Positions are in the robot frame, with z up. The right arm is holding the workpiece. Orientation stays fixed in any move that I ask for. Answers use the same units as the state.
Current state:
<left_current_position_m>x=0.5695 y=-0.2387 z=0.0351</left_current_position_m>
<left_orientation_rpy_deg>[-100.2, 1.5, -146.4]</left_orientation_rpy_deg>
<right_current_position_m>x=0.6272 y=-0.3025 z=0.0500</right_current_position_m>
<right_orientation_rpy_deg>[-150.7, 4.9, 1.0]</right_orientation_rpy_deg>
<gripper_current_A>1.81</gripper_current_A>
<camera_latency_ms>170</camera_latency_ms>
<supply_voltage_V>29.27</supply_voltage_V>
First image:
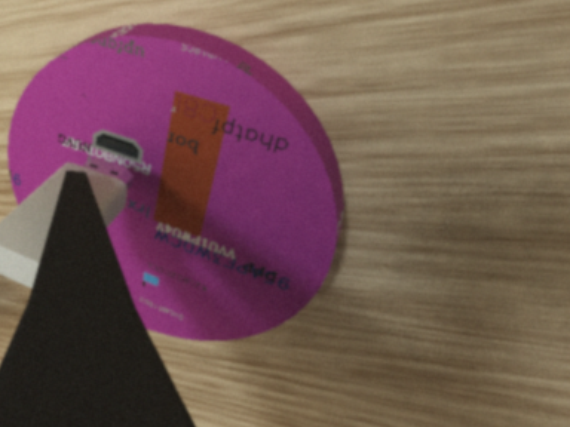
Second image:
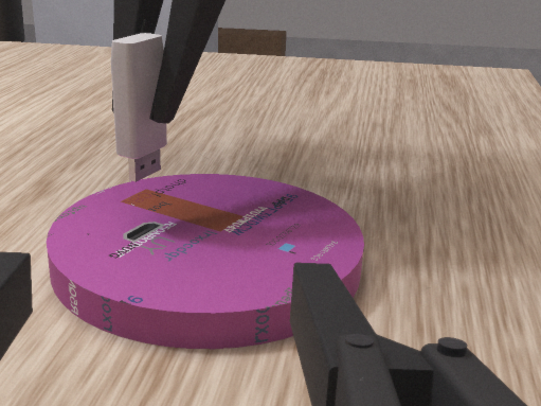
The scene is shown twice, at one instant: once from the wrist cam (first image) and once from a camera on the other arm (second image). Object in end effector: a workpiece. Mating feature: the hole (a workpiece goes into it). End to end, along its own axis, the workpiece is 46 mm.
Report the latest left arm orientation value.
[-100.2, 1.5, -146.4]

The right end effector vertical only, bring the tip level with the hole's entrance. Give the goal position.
x=0.6272 y=-0.3025 z=0.0321
